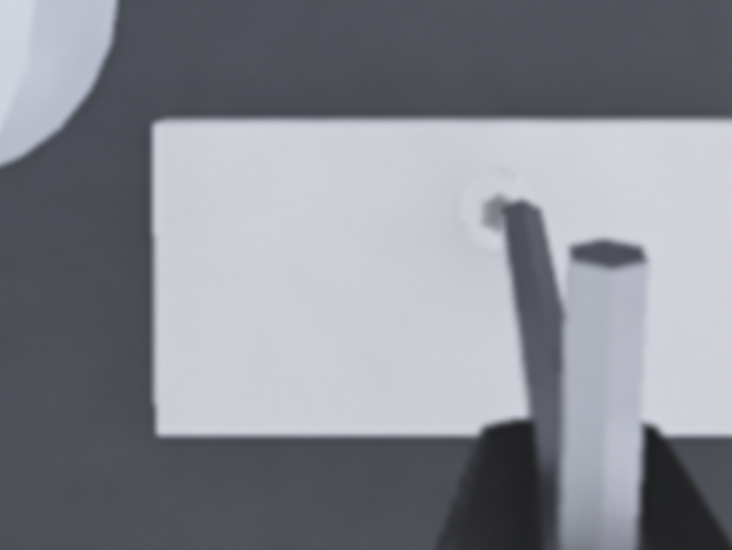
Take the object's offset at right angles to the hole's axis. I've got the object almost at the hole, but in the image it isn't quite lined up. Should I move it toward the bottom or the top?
bottom
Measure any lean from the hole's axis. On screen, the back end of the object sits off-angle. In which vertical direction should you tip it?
Up
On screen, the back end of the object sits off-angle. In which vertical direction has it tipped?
Down
